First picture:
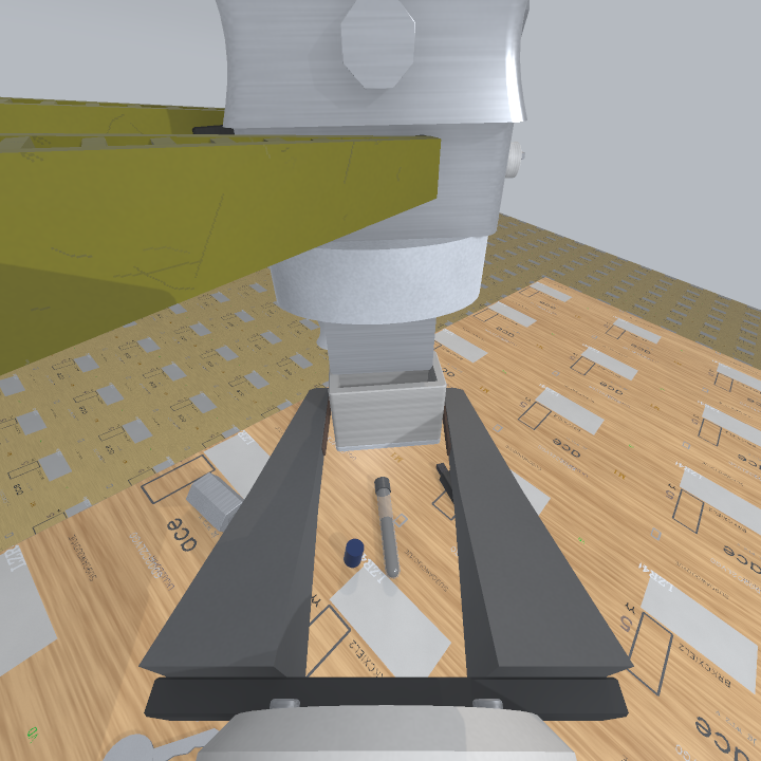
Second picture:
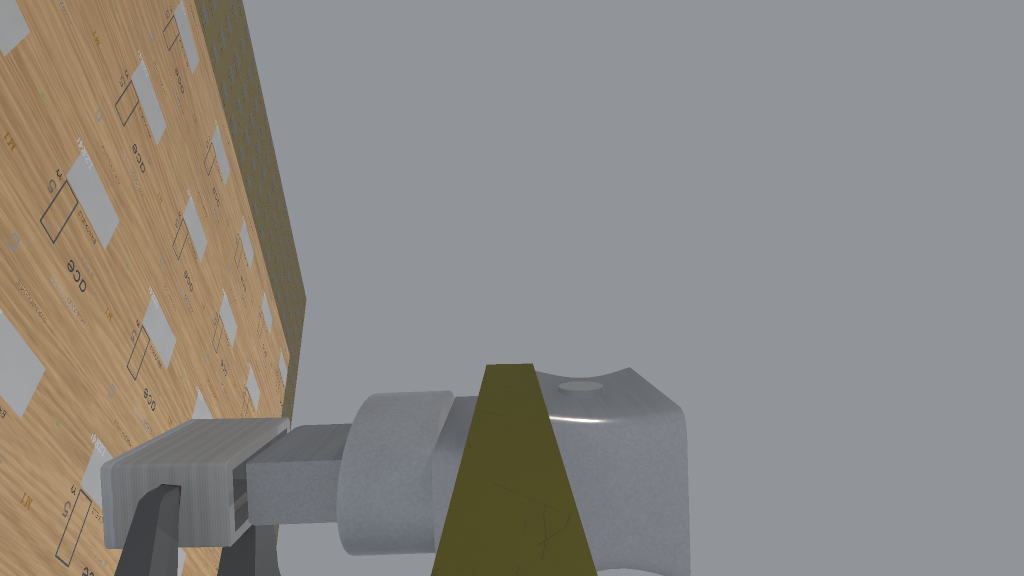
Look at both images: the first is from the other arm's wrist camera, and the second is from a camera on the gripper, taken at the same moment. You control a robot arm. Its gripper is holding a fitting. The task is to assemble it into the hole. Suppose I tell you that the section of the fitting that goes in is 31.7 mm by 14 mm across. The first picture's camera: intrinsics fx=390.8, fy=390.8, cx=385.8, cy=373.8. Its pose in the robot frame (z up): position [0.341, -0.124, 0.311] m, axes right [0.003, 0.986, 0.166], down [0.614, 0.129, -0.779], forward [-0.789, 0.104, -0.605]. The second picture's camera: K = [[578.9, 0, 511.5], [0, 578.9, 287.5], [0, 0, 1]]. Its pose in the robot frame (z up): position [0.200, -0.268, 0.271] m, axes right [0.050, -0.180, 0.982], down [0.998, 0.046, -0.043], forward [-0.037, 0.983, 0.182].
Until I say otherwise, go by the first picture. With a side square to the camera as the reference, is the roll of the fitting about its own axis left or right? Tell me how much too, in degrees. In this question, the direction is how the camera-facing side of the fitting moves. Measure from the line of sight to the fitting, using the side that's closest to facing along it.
2 deg right
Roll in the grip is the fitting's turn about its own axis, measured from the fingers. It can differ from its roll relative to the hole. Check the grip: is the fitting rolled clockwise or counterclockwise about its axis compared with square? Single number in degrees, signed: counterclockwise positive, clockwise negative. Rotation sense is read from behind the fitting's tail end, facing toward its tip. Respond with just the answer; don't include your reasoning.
-26
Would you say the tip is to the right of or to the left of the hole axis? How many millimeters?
1.6 mm left
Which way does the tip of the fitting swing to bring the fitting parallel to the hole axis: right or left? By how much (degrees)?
0 deg
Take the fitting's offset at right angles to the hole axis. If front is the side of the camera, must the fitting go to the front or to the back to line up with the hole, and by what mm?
To the front, 1.4 mm.
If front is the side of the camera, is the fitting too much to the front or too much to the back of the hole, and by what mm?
Too much to the back, 1.4 mm.
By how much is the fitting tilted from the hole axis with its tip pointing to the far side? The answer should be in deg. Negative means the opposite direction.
-1
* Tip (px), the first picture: (380, 359)
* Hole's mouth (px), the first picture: (385, 370)
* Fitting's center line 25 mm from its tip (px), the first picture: (378, 289)
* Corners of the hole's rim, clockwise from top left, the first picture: (337, 360), (429, 354), (437, 381), (336, 388)
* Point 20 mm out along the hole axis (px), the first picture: (384, 318)
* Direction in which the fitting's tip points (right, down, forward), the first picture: [0.01, 0.78, 0.63]
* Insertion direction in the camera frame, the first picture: [0.01, 0.77, 0.64]
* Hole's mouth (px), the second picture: (263, 474)
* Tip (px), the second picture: (274, 470)
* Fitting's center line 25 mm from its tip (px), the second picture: (374, 466)
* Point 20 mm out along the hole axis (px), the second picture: (343, 472)
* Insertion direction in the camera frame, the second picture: [-1.00, 0.02, -0.01]
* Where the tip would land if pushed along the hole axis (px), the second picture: (261, 470)
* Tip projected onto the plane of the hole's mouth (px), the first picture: (380, 367)
